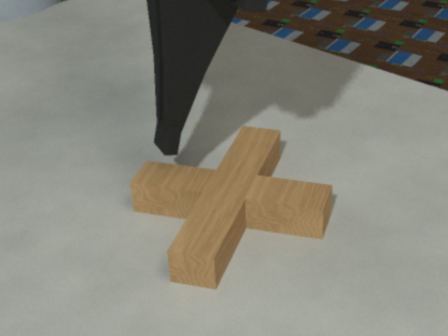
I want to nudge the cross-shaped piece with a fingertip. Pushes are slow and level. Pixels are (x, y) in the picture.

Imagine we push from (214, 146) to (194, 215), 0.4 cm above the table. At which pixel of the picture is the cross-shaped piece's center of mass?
(230, 198)

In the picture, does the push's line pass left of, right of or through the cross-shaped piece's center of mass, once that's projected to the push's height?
Left of it

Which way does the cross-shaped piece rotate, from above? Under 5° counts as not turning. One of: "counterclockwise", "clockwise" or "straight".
counterclockwise
